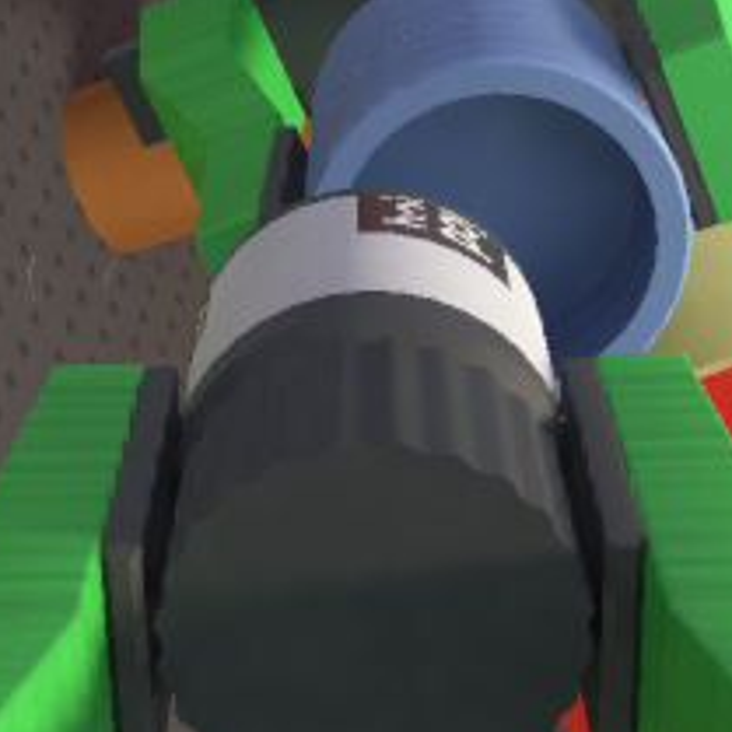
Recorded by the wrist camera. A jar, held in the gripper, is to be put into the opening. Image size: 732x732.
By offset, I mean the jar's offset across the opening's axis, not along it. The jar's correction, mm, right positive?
9.7 mm
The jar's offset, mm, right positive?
-9.7 mm
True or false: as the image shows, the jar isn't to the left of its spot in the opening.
False
